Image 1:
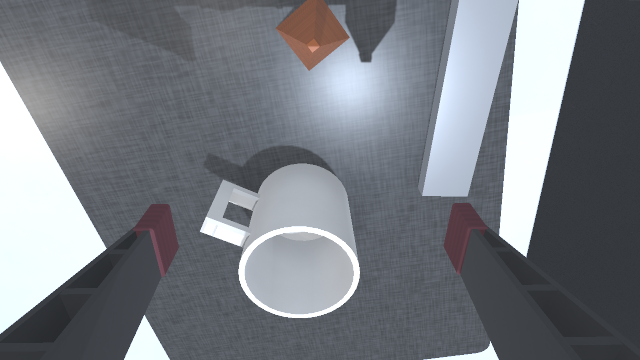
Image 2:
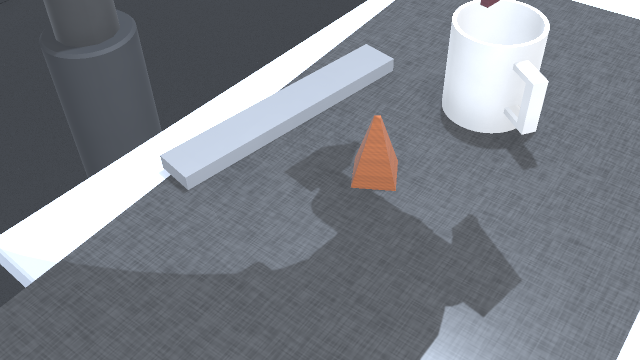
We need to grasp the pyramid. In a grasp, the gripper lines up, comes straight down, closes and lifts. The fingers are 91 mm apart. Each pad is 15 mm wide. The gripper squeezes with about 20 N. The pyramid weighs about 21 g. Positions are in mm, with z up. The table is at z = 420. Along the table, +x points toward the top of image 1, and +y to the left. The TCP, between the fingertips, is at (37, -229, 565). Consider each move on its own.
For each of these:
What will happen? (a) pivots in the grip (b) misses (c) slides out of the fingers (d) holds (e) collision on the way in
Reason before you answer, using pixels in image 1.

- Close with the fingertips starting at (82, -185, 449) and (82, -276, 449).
Open fingertips: (231, 36) and (395, 37)
Their height above the table: 29 mm
Way in: clear.
The fingers overlap it by 25 mm from their tips.
Width at the pads: 24 mm
Once gripped, the pads press on it about 20° from head-on.
Weight: about 21 g
Center of mass: (313, 36), 1 mm horizontally from the middle of where it's gripped
The pads can hold that.
Answer: d

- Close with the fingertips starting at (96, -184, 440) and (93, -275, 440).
Open fingertips: (231, 8) and (392, 13)
Their height above the table: 20 mm
Way in: clear.
The fingers overlap it by 27 mm from their tips.
They meet a corner or a slope.
That's too steep for friction to hold.
Answer: c
